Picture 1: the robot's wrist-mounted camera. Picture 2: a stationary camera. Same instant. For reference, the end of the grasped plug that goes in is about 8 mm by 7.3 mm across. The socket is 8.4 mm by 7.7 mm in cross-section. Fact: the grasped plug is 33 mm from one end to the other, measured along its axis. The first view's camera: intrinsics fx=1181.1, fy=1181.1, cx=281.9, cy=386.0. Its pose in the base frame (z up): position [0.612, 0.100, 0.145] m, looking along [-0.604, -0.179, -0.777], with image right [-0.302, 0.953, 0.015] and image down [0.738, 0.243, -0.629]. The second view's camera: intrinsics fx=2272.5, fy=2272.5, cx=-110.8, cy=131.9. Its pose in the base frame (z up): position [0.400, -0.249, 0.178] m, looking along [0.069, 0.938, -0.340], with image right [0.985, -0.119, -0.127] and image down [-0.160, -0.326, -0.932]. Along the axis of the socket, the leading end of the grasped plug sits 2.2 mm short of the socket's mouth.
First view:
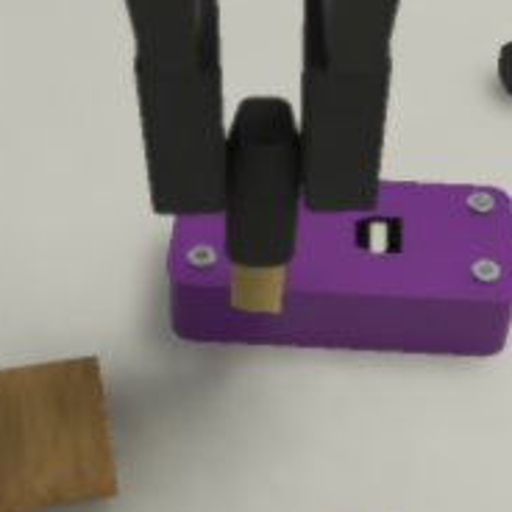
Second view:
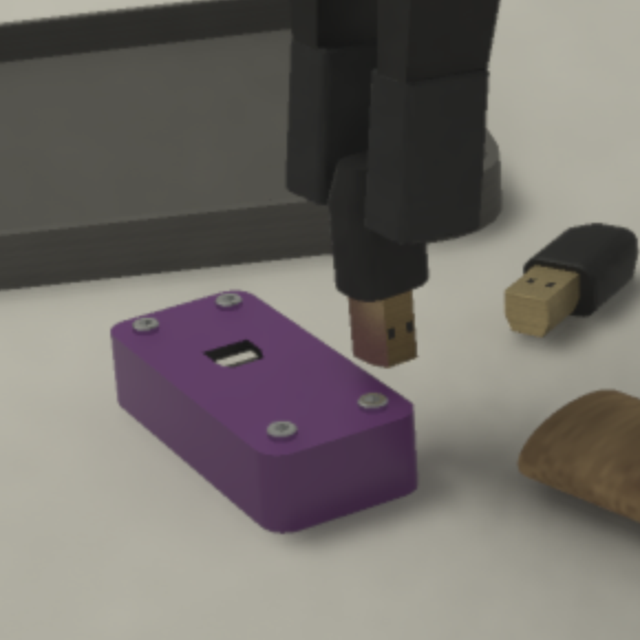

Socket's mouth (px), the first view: (378, 234)
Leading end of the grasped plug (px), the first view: (255, 293)
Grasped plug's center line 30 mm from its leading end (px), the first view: (264, 136)
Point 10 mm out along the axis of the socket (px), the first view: (383, 186)
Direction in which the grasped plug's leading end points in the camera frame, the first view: [-0.06, 0.62, 0.78]
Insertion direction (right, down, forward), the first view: [-0.02, 0.63, 0.78]
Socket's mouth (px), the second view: (236, 354)
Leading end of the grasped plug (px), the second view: (388, 357)
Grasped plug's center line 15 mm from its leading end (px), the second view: (381, 267)
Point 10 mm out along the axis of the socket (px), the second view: (231, 297)
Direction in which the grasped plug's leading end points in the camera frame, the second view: [0.14, 0.94, 0.30]
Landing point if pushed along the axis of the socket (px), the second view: (389, 369)
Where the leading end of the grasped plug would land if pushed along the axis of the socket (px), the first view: (255, 303)

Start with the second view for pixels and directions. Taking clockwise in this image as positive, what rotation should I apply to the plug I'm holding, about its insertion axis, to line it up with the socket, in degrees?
+5°

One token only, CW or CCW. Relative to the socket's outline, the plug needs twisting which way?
CW

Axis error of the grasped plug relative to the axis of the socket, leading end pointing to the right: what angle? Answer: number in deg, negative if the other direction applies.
1

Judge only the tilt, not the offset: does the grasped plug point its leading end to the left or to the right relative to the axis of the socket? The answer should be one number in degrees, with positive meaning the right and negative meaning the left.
1

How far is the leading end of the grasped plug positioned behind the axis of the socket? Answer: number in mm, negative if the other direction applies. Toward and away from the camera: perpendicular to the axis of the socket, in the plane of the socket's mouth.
-8.2

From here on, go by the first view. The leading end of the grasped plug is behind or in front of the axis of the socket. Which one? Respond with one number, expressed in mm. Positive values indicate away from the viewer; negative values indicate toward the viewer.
-16.6

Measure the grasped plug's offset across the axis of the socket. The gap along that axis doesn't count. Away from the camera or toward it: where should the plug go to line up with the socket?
Away from it
